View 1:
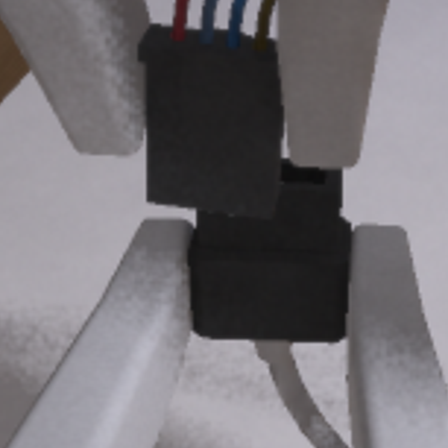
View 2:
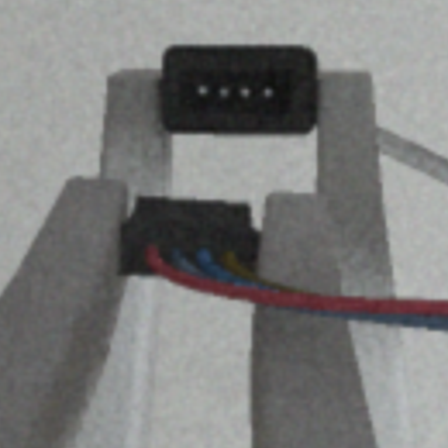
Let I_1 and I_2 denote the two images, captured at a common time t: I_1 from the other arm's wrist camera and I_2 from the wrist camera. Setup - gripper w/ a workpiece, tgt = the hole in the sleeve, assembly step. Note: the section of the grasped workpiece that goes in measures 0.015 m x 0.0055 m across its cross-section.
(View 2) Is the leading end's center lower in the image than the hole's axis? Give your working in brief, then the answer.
Leading end at [192, 218], hole at [234, 91]
Gap along the axis ≈ 4.4 mm
Pushed straight in, it lands at [195, 214]
Its miss has a component of 123.1 px toward the bottom of the picture
Scale that way ≈ 7.35 px/mm
Offset = 123.1 / 7.35 = 16.7 mm
=> Yes

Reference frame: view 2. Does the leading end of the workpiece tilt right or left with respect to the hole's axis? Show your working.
Leading end at [192, 218]
20 mm back along its center line: [189, 253]
If it were straight, that would be at [174, 239]
The difference has a component of 14.8 px right
At about 8.49 px/mm, that's 14.8 / 8.49 = 1.7 mm
Its back end leans asin(1.7 / 20) = 5° that way, so its leading end points left
=> Left

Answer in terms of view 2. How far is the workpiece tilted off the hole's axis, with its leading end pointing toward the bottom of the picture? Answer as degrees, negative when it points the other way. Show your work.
Leading end at [192, 218]
20 mm back along its center line: [189, 253]
If it were straight, that would be at [174, 239]
The difference has a component of 14.8 px toward the bottom of the picture
At about 8.45 px/mm, that's 14.8 / 8.45 = 1.8 mm
Its back end leans asin(1.8 / 20) = 5° that way, so its leading end points toward the top of the picture
=> -5

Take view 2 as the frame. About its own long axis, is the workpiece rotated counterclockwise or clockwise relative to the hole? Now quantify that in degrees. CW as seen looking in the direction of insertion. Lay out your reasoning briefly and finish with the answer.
Across its leading end, its midline runs from [136, 215] to [248, 221]
Matched to the hole, that would run from [136, 218] to [248, 218]
So it's rolled about 3° clockwise
=> Clockwise, 3°
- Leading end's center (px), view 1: [213, 200]
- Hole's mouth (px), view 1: [270, 172]
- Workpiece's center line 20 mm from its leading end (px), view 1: [219, 46]
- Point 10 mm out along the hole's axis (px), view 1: [268, 104]
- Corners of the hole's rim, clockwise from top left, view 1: [217, 162], [327, 165], [325, 184], [211, 180]
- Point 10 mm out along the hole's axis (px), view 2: [228, 93]
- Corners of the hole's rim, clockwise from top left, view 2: [178, 70], [290, 71], [290, 113], [178, 112]
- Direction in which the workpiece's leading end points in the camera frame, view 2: [-0.02, -0.20, 0.98]
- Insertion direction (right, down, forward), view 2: [0.06, -0.11, 0.99]
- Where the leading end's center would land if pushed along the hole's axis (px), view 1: [215, 232]

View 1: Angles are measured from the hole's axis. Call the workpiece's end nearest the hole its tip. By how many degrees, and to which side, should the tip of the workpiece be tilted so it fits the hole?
4° to the right

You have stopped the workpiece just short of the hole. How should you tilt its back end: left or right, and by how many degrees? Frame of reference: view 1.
Left, 4°

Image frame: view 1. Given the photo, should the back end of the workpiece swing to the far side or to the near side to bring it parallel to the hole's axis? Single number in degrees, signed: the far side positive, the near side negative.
6
